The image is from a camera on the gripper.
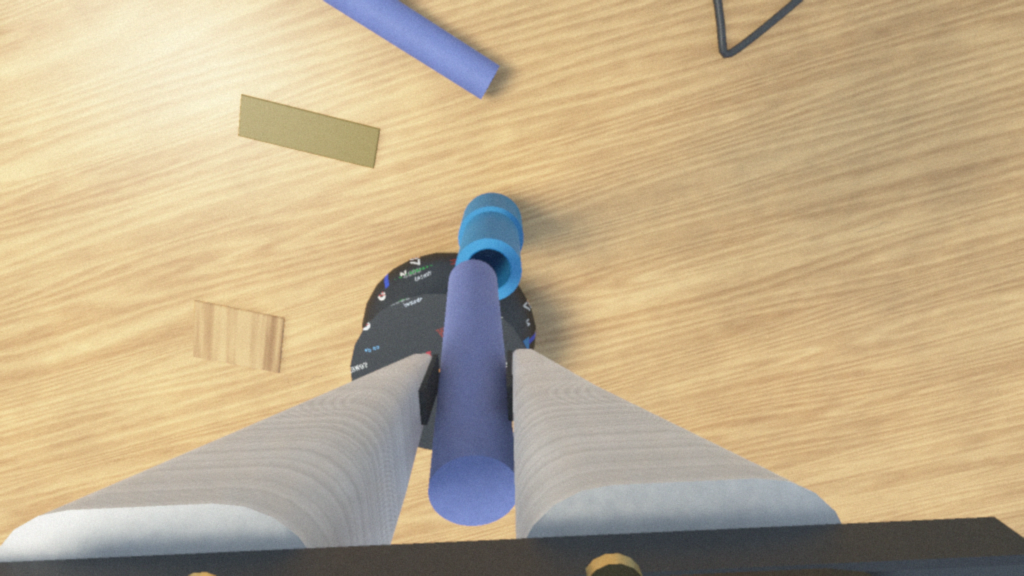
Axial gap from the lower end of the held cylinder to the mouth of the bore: 18.8 mm
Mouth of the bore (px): x=488, y=270
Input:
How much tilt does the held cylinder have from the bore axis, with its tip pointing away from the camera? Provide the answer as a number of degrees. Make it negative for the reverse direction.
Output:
-2
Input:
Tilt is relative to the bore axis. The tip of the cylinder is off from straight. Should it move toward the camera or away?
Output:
away
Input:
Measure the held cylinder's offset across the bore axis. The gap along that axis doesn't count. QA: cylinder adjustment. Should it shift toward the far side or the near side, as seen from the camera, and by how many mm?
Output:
Far side, 2.1 mm
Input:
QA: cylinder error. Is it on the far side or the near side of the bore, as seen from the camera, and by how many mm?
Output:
Near side, 2.1 mm
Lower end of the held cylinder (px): x=473, y=282
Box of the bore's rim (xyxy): [466, 249, 510, 291]
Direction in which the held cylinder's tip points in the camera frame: [-0.07, -0.39, 0.92]
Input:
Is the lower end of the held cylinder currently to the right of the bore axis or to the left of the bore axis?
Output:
Left
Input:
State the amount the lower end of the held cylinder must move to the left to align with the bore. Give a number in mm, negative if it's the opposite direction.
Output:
-4.8
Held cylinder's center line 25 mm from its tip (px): x=473, y=316
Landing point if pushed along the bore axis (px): x=475, y=263
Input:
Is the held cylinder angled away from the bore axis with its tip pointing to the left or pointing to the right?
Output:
Left
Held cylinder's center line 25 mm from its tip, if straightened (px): x=468, y=313
